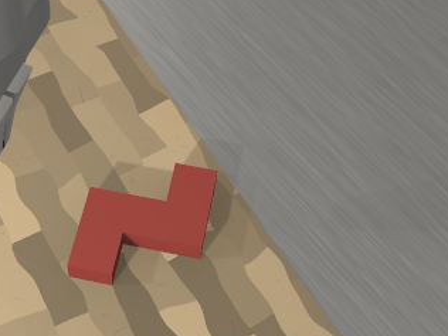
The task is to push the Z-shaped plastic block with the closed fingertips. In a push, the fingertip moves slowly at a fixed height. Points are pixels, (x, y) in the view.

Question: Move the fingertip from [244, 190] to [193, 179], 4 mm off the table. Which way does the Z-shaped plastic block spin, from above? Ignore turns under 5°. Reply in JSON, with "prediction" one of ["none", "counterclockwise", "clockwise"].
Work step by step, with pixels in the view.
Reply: In the view, it goes mostly left.
The center of mass is at [144, 222].
The push's line passes above the center of mass.
Pushing left, above the center of mass, turns it counterclockwise.
Answer: {"prediction": "counterclockwise"}
